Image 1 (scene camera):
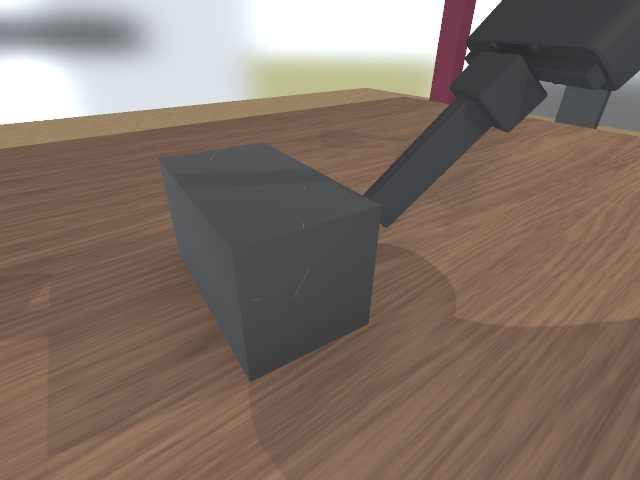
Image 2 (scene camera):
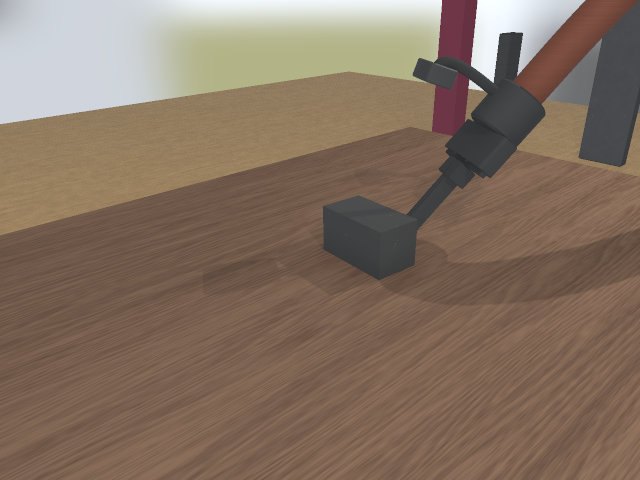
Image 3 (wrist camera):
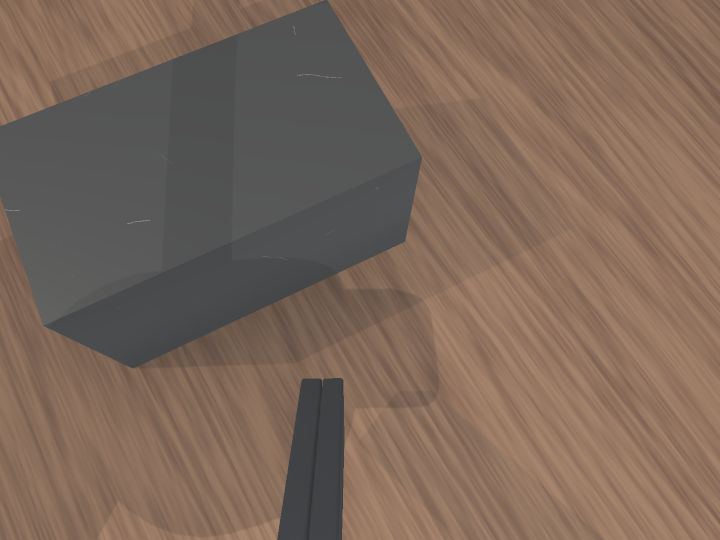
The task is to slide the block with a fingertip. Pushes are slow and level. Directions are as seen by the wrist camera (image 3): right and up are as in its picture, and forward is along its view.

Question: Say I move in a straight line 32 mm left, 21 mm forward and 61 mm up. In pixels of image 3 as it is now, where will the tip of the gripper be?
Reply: [232, 210]

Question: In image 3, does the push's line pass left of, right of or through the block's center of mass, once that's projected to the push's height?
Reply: Through it

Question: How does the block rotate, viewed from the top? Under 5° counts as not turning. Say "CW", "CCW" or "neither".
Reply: neither
